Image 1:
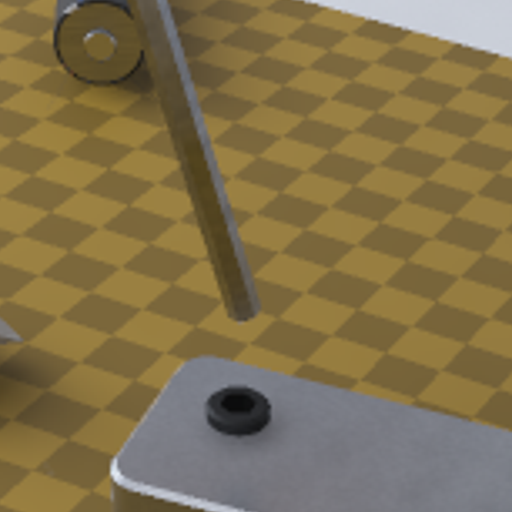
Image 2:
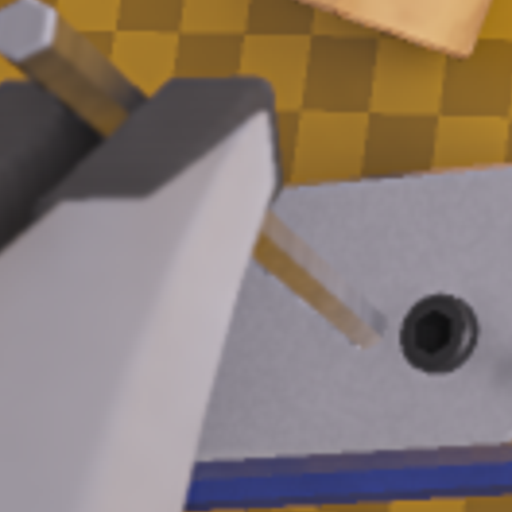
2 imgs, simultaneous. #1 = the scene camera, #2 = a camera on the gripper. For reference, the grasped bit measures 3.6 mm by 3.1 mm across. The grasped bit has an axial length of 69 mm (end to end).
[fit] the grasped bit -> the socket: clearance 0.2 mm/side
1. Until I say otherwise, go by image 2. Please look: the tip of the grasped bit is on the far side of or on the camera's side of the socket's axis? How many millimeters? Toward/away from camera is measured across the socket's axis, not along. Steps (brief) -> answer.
Image 2: tip at [366, 329], socket at [433, 332]
Image 1: tip at [245, 313], socket at [238, 403]
Let g be the gap along the axis, d the offset away from image 2's camera, and s the offset downward in image 2
s ≈ 1.3 mm
In image 2 it looks 5.1 mm out along the axis: 0.5 g + 0.86 d - 0.01 s = 5.1
In image 1 it looks 9.3 mm out along the axis: 0.79 g - 0.38 d + 0.48 s = 9.3
Solving: g = 10.8 mm, d = -0.3 mm
Final answer: 0.3 mm to the camera's side
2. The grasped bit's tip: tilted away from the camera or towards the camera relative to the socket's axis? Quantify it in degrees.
14° away
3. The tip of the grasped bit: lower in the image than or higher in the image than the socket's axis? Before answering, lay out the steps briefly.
Tip at [366, 329], socket at [433, 332]
Gap along the axis ≈ 10.8 mm
Pushed straight in, it lands at [431, 347]
Its miss has a component of 15.3 px down in the image
Scale that way ≈ 11.87 px/mm
Offset = 15.3 / 11.87 = 1.3 mm
Final answer: Lower
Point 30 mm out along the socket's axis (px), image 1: [243, 159]
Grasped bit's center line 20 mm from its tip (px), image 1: [193, 147]
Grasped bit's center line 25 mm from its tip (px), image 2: [276, 250]
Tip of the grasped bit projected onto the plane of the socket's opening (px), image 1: [243, 396]
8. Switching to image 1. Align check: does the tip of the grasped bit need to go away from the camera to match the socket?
No
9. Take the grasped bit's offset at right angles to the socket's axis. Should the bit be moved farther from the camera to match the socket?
No
